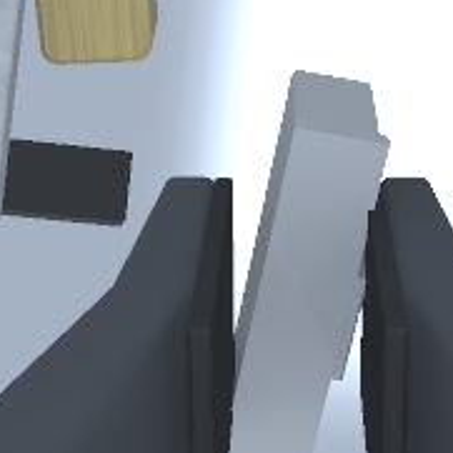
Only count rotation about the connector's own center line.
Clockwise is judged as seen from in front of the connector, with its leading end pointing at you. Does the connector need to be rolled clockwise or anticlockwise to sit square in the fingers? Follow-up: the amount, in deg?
clockwise, 12°
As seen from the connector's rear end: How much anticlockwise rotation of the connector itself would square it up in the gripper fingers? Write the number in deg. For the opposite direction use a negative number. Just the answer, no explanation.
12
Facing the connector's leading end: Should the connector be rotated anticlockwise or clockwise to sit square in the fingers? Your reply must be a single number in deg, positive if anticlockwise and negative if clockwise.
-12
